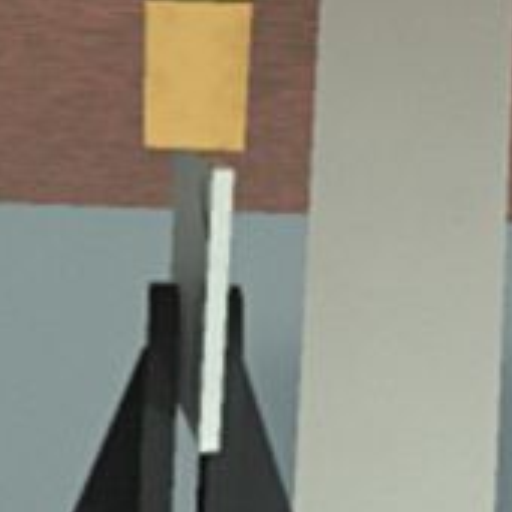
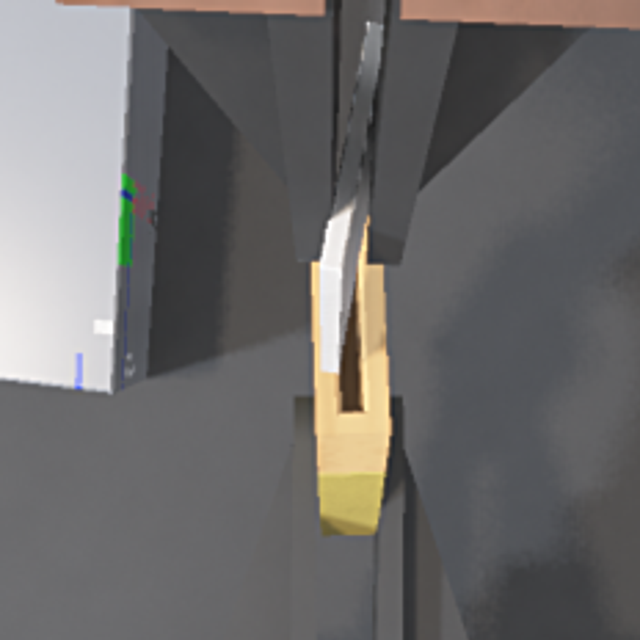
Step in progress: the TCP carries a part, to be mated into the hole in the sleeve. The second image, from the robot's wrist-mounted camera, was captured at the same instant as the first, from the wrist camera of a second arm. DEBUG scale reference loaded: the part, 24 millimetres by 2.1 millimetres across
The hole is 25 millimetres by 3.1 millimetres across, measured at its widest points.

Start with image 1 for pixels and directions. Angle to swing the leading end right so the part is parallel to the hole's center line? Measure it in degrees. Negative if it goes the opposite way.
-1
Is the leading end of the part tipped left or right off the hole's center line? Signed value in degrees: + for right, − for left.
1
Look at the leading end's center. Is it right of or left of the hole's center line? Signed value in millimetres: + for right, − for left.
0
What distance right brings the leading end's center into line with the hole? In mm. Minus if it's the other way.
0
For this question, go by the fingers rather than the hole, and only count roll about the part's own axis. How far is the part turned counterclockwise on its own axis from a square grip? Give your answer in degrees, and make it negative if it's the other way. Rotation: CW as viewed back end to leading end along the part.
-8
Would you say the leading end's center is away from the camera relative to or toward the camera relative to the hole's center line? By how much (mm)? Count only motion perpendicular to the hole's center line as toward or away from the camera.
Away, 2 mm
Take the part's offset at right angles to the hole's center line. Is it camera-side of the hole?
No.
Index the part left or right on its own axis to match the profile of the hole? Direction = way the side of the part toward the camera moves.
Left
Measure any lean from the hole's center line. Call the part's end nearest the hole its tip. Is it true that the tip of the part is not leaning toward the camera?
Yes
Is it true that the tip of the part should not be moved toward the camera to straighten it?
No
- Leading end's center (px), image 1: (202, 151)
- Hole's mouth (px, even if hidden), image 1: (200, 105)
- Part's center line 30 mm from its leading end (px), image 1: (190, 397)
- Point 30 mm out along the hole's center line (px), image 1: (191, 347)
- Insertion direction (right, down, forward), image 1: [0.03, -0.89, -0.45]
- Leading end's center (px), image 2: (347, 280)
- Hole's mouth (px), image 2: (349, 322)
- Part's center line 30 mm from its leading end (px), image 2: (354, 157)
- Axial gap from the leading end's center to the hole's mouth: 6 mm
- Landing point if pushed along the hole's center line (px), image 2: (346, 305)
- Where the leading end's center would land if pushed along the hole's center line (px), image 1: (203, 100)
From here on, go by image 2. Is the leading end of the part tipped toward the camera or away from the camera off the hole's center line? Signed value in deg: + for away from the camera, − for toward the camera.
10
